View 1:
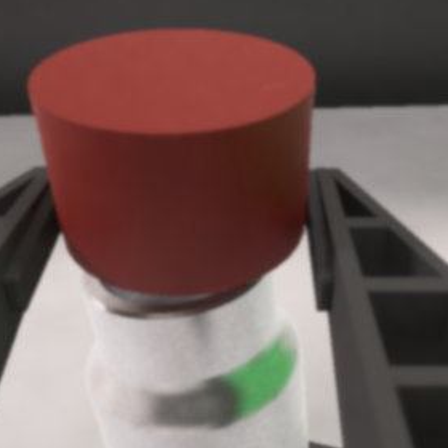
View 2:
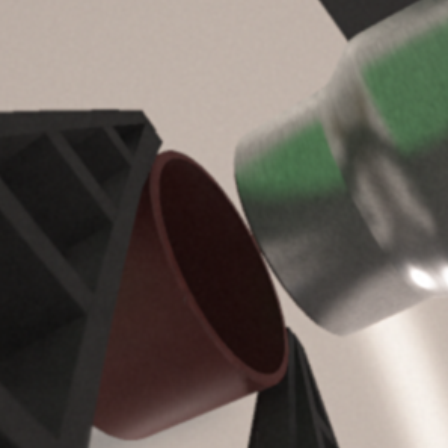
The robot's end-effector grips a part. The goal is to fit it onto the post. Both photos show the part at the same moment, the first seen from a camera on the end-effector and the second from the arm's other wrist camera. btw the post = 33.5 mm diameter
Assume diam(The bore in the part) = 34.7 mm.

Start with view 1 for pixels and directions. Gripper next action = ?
Swing the part's tail end 4° left and 6° to the far side, pivoting on its leading end. Move the part 3 mm left and 5 mm to the far side. Then push it straight on.

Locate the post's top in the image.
[176, 258]

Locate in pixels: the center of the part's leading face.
[186, 220]

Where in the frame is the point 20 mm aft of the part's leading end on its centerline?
[177, 99]

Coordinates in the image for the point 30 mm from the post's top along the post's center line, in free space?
[144, 85]

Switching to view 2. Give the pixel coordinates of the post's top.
[299, 234]

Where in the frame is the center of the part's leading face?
[227, 263]

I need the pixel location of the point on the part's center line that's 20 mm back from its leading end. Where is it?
[120, 317]

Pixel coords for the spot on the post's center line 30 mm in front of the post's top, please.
[150, 316]

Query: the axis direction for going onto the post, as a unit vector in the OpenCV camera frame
[0.84, -0.38, -0.39]

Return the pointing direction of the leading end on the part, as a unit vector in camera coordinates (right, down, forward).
[0.88, -0.38, -0.27]

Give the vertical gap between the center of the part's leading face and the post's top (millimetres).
10 mm

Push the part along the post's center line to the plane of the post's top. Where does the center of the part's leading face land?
[282, 233]

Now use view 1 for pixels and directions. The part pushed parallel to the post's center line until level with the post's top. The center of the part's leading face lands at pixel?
[195, 271]

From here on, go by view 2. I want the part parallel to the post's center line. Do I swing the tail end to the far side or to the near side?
Far side

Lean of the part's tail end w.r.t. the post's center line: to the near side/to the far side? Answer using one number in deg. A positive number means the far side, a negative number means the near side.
-7
